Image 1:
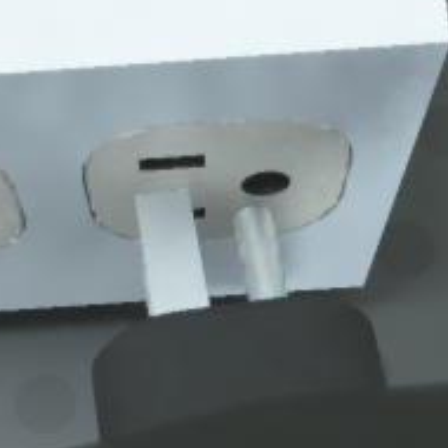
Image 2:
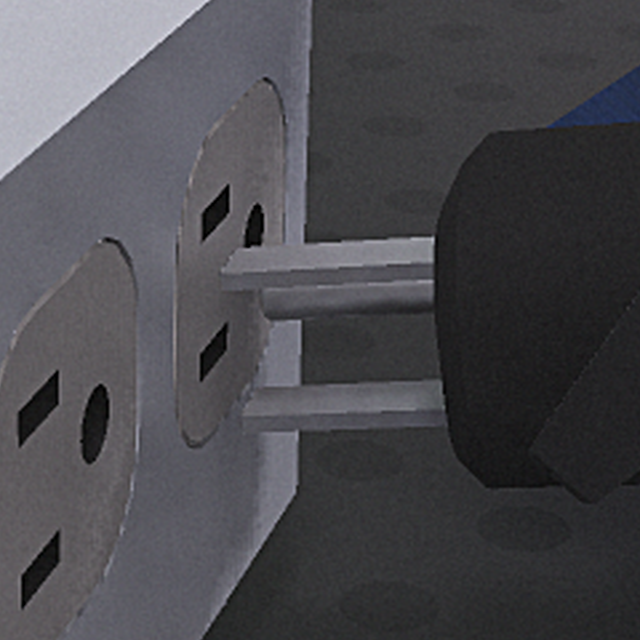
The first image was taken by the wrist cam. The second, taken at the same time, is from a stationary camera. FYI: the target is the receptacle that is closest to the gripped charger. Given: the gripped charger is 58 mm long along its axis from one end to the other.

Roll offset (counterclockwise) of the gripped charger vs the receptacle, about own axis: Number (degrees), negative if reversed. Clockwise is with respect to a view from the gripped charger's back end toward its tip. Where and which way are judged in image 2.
-1.5
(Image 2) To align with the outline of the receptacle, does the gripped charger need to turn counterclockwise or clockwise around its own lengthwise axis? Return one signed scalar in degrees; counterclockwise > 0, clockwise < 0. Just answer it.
1.5
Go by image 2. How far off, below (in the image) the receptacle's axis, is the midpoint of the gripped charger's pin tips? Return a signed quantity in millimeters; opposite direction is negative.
5
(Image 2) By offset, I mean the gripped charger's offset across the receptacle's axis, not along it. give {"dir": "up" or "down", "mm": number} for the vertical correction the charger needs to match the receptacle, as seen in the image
{"dir": "up", "mm": 5}
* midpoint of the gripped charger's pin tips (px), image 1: (204, 220)
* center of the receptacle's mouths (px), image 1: (216, 187)
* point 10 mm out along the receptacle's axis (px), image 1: (222, 265)
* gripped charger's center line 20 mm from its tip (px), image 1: (230, 362)
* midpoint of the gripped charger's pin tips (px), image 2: (249, 318)
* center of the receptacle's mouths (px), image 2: (233, 261)
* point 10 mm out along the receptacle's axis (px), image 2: (345, 277)
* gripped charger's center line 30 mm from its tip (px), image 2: (602, 300)
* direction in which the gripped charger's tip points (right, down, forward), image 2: [-0.96, 0.05, 0.29]
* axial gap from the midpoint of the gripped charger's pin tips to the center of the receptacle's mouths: 2 mm
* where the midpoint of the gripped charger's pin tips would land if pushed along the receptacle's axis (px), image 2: (226, 315)
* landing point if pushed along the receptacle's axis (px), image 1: (203, 205)
